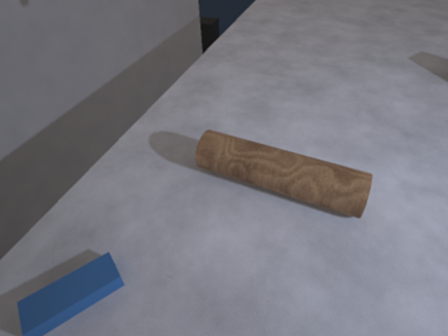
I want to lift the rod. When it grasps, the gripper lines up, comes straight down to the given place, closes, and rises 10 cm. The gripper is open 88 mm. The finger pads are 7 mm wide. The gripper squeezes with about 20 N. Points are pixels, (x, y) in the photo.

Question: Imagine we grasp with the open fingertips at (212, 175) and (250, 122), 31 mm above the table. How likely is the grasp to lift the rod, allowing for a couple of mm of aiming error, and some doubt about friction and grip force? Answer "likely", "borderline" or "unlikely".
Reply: borderline
